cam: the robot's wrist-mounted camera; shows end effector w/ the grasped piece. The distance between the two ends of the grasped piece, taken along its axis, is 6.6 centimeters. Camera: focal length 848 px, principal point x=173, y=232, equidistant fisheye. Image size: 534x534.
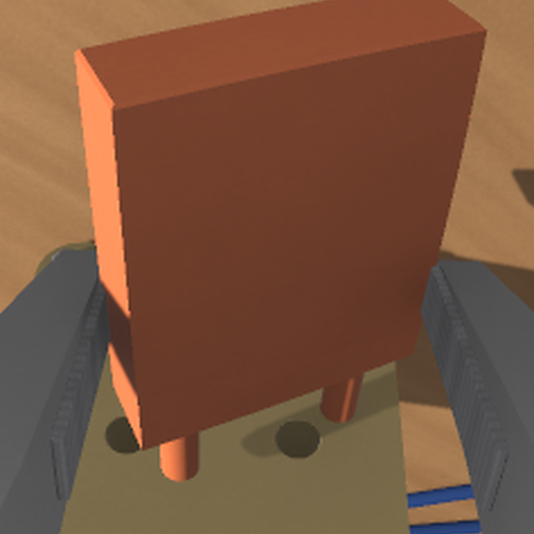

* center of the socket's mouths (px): x=212, y=436
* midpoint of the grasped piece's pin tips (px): x=261, y=438
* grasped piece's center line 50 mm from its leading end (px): x=283, y=167
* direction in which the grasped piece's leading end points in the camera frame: [0.03, 0.75, 0.66]
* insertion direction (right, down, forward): [0.06, 0.67, 0.74]
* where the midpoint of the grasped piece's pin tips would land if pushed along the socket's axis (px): x=261, y=444
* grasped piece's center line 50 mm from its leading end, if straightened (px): x=273, y=201

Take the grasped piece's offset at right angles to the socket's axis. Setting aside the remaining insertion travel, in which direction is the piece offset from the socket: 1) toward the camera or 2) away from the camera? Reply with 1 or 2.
1

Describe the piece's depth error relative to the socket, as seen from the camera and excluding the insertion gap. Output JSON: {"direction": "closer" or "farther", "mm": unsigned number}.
{"direction": "closer", "mm": 1.2}

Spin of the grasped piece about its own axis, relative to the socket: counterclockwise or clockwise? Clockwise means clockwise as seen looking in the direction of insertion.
counterclockwise

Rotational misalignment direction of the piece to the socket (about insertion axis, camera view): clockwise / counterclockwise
counterclockwise

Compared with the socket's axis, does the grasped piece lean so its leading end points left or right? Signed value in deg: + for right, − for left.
-1

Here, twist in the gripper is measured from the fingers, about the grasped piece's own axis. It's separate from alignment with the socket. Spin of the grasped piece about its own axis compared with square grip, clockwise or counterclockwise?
counterclockwise

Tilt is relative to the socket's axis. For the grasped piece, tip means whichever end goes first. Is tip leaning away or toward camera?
toward

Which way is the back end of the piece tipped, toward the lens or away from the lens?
Away from the lens
